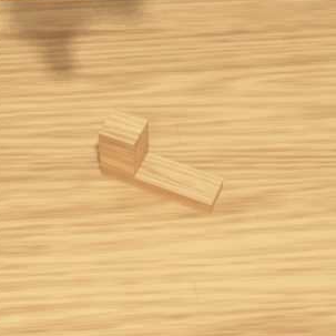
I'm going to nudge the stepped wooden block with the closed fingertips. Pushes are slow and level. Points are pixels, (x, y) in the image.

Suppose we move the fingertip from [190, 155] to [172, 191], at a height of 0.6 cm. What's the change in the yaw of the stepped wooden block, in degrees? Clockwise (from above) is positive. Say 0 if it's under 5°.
40
